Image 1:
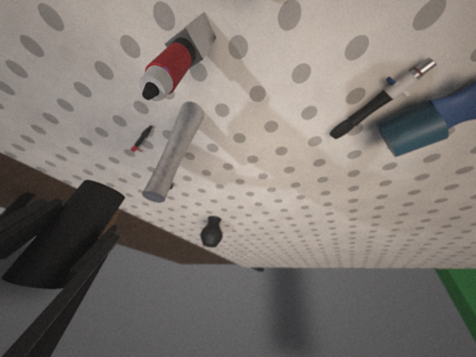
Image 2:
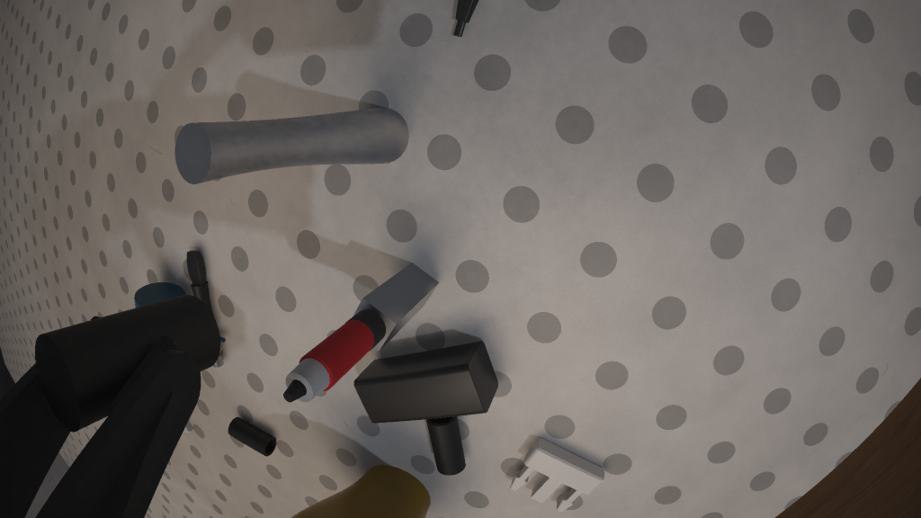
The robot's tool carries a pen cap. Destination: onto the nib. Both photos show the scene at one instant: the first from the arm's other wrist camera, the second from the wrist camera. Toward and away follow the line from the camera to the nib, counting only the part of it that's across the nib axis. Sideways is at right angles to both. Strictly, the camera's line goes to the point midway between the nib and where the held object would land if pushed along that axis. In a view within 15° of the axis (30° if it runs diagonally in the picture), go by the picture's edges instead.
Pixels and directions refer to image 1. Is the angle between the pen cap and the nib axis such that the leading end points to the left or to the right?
Right
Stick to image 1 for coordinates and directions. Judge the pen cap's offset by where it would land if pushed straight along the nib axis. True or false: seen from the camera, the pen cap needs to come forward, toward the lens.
True
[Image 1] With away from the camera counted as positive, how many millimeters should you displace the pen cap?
-32.7 mm
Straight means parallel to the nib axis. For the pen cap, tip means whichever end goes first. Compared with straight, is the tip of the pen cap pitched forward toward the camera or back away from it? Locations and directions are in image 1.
The tip is pitched forward toward the camera.
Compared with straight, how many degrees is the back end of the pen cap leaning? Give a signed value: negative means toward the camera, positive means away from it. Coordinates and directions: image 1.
+11°
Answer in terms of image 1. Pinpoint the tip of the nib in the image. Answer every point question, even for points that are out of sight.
[146, 95]
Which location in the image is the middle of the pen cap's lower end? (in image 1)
[106, 189]
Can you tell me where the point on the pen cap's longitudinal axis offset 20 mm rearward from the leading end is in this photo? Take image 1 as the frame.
[71, 236]
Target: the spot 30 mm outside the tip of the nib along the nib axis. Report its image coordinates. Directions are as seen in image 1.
[101, 148]
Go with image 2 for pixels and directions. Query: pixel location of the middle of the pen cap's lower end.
[194, 332]
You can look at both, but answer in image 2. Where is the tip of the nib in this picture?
[287, 397]
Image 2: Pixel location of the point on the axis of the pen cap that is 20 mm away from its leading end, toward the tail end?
[121, 359]
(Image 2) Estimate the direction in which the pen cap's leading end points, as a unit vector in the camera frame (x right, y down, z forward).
[0.21, -0.12, 0.97]
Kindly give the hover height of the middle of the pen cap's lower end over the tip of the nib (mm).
27.1
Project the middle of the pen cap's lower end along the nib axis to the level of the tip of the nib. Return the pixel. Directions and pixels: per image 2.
[273, 289]
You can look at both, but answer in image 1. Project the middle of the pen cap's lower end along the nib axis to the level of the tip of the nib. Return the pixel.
[135, 147]
